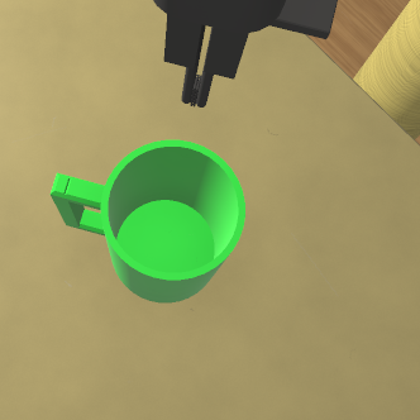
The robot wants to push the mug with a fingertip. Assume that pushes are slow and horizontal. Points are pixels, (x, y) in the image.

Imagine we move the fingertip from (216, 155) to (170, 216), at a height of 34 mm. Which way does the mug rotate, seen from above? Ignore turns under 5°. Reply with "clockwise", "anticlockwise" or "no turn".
no turn
